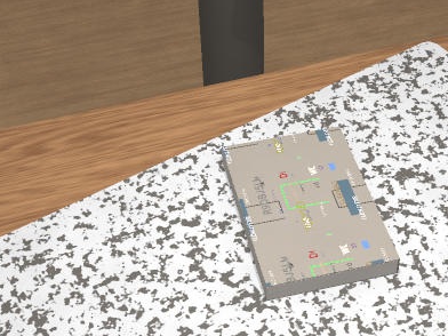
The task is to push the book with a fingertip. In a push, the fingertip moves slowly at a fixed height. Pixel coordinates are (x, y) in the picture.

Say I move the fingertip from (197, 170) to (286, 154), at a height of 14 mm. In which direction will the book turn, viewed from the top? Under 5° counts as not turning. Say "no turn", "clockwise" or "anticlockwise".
clockwise
